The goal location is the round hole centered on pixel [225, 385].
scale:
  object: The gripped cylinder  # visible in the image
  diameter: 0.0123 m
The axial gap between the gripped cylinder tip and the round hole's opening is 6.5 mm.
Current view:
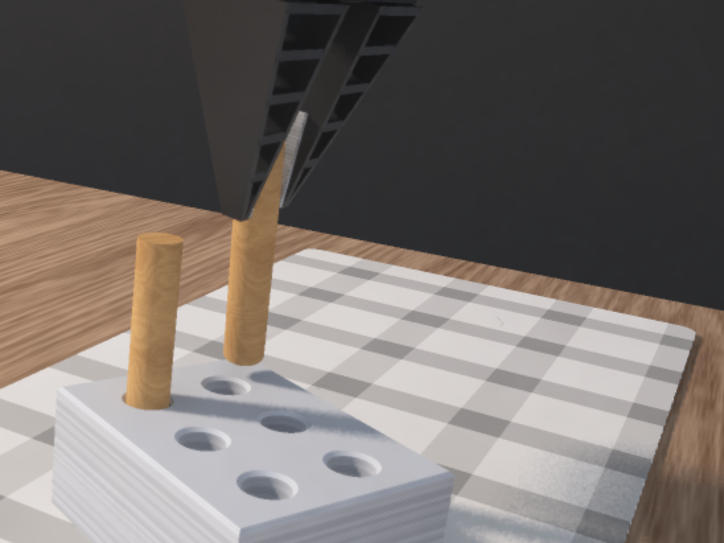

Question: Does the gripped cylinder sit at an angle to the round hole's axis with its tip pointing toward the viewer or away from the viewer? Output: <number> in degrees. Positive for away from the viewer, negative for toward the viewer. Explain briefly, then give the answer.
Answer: If it were straight, the gripped cylinder would be seen about 70° from end-on
It's seen about 53° from end-on
Its rear end leans 70 - 53 = 17° toward the viewer, so its tip points away from the viewer
Answer: +17
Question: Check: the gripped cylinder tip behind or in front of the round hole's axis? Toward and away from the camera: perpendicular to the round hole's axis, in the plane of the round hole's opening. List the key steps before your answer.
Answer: Tip at x=243, y=353, round hole at x=225, y=385
Gap along the axis ≈ 6.5 mm
Pushed straight in, it lands at x=241, y=373
Its miss has a component of 13.4 px away from the viewer
Scale that way ≈ 1.25 px/mm
Offset = 13.4 / 1.25 = 10.7 mm
Answer: behind
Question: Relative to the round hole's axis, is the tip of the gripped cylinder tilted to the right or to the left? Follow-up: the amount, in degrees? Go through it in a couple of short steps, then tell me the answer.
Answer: Tip at x=243, y=353
30 mm back along its center line: x=251, y=269
If it were straight, that would be at x=253, y=257
The difference has a component of 1.9 px to the left
At about 3.49 px/mm, that's 1.9 / 3.49 = 0.5 mm
Its rear end leans asin(0.5 / 30) = 1° that way, so its tip points to the right
Answer: right, 1°
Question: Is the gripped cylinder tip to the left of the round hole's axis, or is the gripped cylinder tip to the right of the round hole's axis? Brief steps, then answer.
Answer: Tip at x=243, y=353, round hole at x=225, y=385
Gap along the axis ≈ 6.5 mm
Pushed straight in, it lands at x=241, y=373
Its miss has a component of 14.3 px to the right
Scale that way ≈ 3.37 px/mm
Offset = 14.3 / 3.37 = 4.2 mm
Answer: right
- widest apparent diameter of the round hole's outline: 43 px
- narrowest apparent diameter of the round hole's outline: 16 px
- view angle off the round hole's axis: 68°
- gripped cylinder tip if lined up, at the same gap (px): x=228, y=364
